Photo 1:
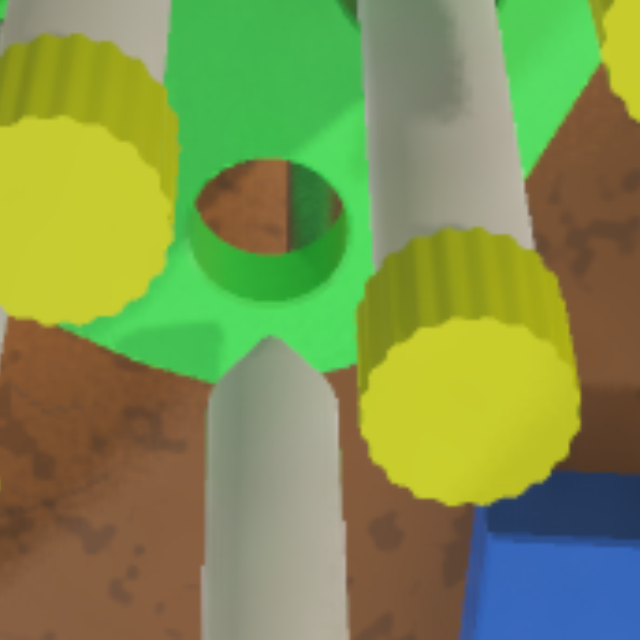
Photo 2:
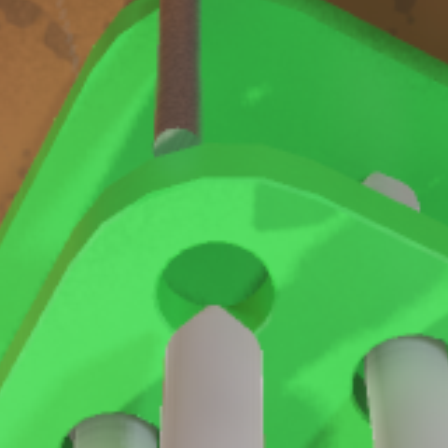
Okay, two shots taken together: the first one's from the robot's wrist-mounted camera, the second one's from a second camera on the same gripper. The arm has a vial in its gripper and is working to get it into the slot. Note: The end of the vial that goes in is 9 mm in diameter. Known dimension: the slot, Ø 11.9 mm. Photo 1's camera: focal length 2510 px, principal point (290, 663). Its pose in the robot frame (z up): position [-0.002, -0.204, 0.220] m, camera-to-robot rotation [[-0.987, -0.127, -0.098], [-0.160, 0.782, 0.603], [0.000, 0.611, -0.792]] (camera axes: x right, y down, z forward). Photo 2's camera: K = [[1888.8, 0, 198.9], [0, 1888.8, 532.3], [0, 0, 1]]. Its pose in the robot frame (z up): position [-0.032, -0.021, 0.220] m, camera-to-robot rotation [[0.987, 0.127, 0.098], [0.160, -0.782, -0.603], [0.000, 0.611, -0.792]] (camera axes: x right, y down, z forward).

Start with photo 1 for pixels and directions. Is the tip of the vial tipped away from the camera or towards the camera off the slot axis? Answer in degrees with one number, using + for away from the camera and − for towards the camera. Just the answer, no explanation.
-1

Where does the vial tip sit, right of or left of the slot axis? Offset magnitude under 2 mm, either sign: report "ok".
ok

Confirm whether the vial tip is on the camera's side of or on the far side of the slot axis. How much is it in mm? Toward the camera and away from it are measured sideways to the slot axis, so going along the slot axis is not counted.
3.9 mm to the far side
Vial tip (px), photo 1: (271, 349)
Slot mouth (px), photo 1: (268, 233)
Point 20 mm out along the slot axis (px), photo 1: (266, 374)
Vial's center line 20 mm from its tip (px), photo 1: (273, 511)
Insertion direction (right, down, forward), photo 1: [0.00, -0.61, 0.79]
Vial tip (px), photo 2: (213, 315)
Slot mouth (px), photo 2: (215, 296)
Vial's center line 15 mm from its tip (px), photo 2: (212, 398)
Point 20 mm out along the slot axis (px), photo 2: (217, 406)
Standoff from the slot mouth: 10.1 mm
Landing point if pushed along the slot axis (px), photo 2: (213, 262)
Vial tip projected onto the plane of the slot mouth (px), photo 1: (272, 280)

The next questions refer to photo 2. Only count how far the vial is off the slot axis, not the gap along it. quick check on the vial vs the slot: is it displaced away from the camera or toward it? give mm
toward the camera, 3.9 mm
